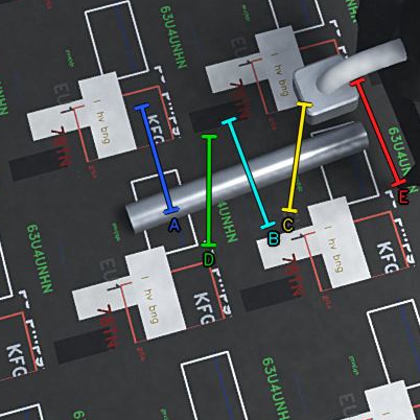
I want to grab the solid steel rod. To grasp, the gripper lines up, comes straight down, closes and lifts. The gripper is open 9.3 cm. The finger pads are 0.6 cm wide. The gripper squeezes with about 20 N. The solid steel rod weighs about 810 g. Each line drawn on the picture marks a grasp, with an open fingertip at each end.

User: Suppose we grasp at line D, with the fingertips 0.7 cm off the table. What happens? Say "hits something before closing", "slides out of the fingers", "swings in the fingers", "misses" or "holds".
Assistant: swings in the fingers
